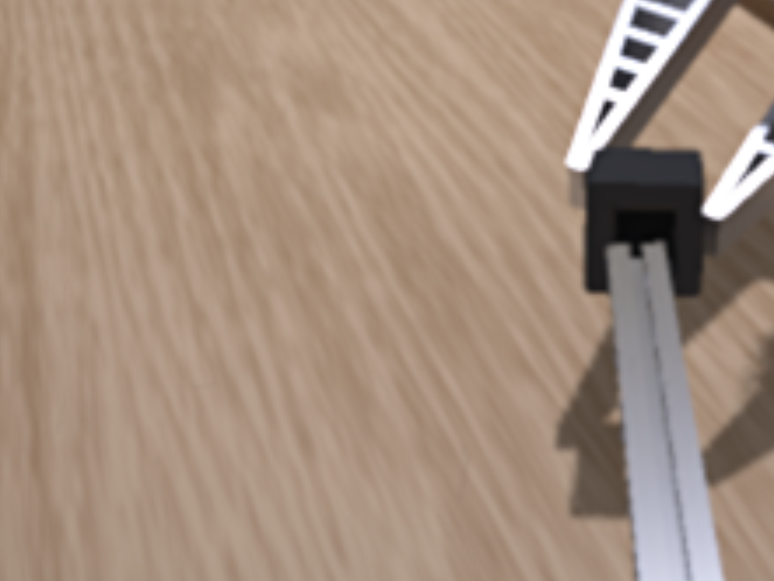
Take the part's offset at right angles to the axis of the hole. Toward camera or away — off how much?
3 mm toward the camera.
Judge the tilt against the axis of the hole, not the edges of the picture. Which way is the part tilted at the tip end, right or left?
Left
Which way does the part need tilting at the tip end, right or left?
Right
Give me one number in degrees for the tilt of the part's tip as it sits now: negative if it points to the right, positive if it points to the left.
+4°
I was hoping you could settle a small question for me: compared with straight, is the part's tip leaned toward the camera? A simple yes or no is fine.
Yes
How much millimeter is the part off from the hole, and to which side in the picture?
1 mm to the left
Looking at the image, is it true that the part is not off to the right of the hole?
Yes
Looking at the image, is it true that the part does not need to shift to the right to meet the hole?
No
